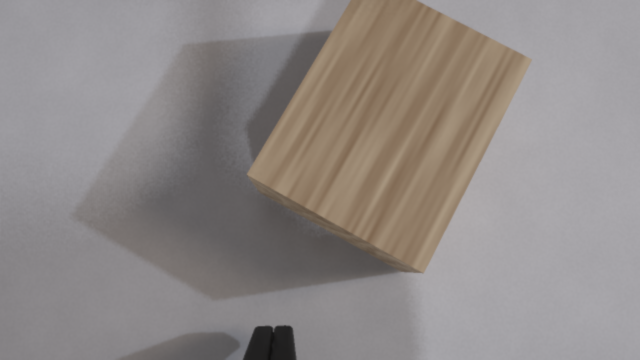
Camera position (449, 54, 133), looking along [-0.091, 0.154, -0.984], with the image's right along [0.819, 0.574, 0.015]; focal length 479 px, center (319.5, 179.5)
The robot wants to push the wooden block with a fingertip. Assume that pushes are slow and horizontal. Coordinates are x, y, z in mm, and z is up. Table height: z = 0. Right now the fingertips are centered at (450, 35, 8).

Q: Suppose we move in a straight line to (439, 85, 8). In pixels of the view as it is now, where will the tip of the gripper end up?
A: (348, 148)

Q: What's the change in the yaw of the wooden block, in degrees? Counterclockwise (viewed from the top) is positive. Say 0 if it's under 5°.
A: -7

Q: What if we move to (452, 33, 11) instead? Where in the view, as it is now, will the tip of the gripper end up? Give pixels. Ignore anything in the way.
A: (273, 347)
